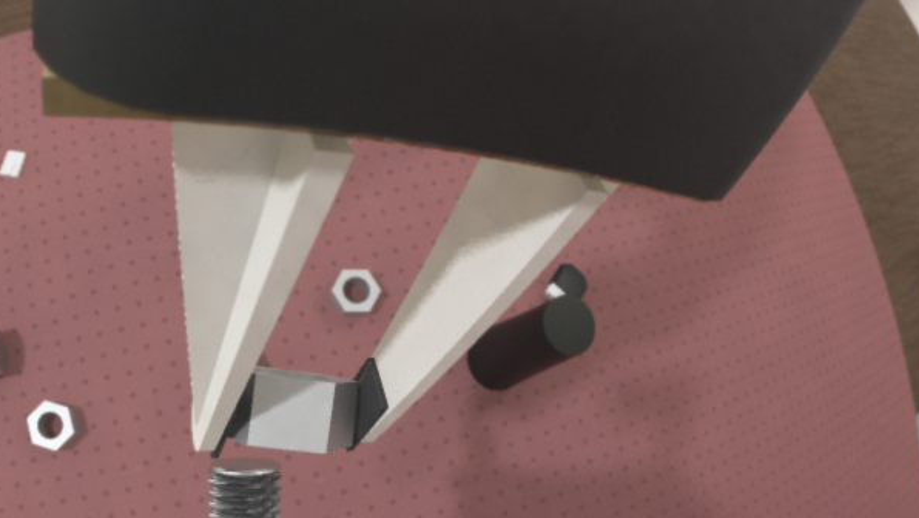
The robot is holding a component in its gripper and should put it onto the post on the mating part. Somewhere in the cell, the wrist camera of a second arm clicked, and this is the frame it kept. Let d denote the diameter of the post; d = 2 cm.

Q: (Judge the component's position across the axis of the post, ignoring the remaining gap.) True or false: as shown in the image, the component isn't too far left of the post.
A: True

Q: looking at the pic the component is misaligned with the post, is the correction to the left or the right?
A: to the left

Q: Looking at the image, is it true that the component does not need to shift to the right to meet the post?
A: Yes

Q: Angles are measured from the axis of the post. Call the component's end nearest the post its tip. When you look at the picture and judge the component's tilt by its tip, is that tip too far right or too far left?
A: The tip is too far left.

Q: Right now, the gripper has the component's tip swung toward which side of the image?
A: Left
